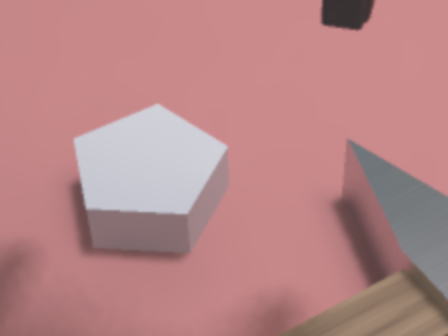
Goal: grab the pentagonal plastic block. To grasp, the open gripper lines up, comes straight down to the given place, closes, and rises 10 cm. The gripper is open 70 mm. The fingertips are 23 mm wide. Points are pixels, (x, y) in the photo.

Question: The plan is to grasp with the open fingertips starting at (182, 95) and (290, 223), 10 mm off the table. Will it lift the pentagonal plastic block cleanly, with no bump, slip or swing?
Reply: No
